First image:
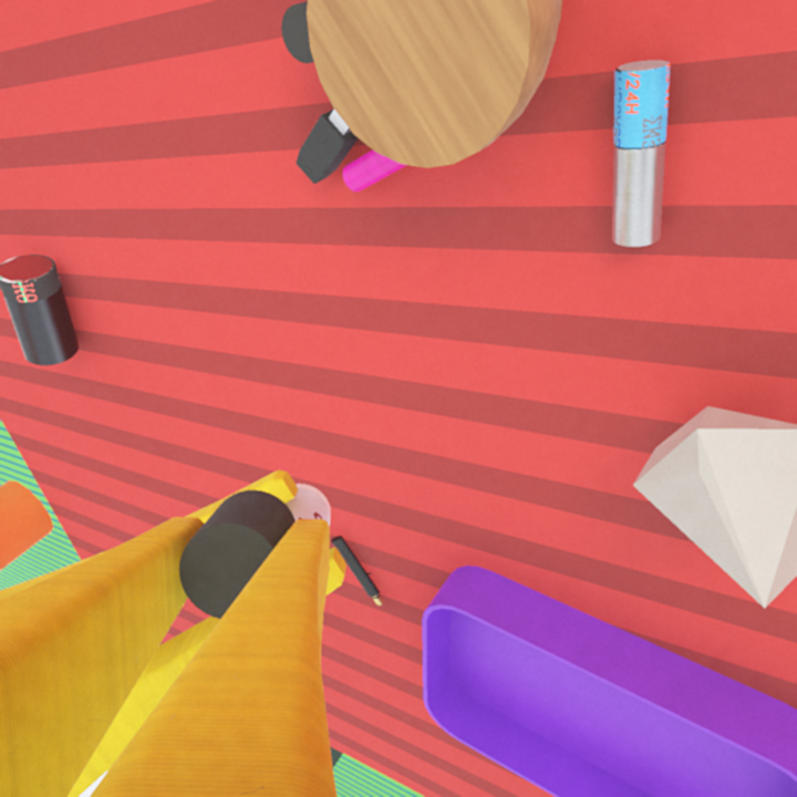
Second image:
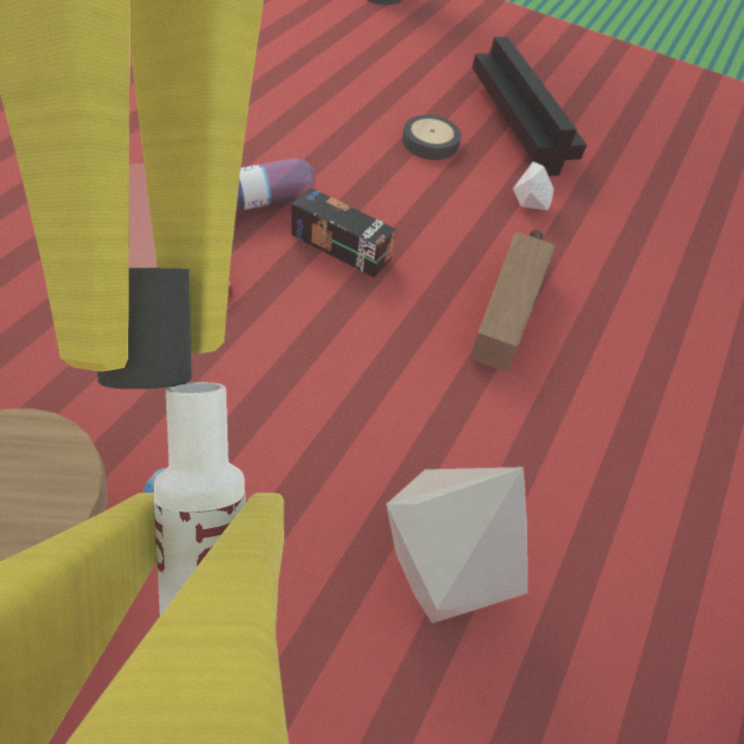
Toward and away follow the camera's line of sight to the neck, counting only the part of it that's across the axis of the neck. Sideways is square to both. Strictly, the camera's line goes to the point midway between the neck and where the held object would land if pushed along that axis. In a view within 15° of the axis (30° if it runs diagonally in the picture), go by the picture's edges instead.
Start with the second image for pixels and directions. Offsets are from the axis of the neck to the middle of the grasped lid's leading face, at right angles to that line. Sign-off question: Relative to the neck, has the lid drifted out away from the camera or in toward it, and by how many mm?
Out away from the camera, 8 mm
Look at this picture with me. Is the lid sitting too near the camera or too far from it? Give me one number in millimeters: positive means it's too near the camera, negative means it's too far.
-8 mm
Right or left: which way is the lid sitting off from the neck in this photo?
left
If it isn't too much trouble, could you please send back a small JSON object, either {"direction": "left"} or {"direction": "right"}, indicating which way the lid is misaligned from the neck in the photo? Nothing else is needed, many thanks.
{"direction": "left"}
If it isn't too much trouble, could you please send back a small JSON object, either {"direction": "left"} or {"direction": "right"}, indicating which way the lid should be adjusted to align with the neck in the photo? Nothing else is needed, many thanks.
{"direction": "right"}
